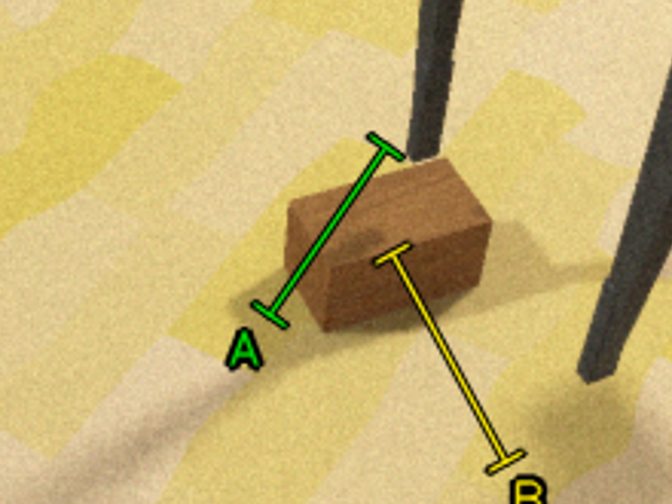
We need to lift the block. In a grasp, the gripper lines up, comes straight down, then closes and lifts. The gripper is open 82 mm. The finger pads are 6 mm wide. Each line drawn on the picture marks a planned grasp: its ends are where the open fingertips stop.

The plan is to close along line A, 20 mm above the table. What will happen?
It slips out as the fingers close.
